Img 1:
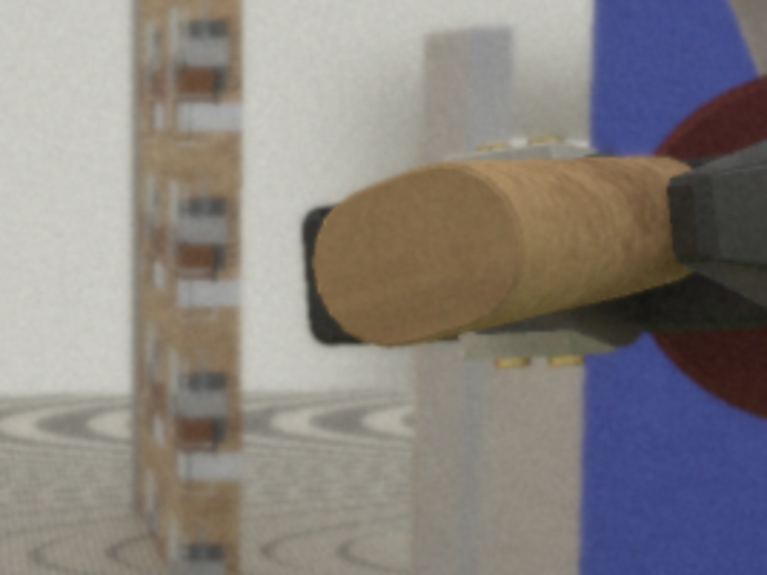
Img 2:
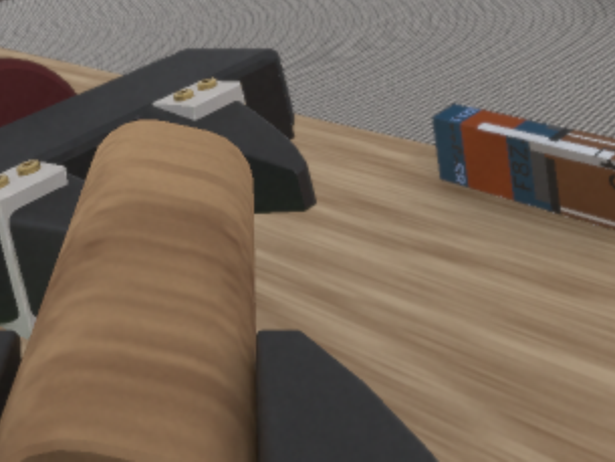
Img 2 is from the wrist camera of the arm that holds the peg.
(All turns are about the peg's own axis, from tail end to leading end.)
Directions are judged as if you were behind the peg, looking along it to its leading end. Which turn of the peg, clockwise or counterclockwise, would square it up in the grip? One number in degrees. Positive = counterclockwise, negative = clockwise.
13
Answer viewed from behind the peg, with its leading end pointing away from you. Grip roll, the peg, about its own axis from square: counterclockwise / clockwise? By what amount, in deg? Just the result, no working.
13 degrees clockwise
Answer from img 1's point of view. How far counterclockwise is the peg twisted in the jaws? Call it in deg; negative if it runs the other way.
13
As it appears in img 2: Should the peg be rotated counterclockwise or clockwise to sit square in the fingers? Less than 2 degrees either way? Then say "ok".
Counterclockwise
